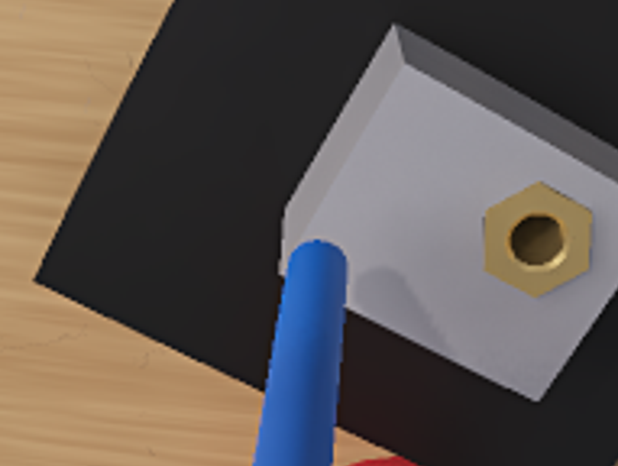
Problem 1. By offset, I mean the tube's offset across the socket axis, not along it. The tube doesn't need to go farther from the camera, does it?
Yes, it does.
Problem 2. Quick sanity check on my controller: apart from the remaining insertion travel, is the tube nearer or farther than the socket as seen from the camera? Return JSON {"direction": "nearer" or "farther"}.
{"direction": "nearer"}
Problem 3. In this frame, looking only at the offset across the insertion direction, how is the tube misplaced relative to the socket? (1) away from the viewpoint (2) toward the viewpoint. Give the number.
2
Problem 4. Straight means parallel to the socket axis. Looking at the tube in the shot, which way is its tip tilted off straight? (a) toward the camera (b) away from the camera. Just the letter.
a
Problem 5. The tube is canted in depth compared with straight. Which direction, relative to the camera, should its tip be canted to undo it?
Away from the camera
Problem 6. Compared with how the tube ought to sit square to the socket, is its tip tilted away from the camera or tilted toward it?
Toward it
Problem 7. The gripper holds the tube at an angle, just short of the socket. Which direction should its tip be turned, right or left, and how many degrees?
Left, 3.9 degrees
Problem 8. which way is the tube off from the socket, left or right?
left
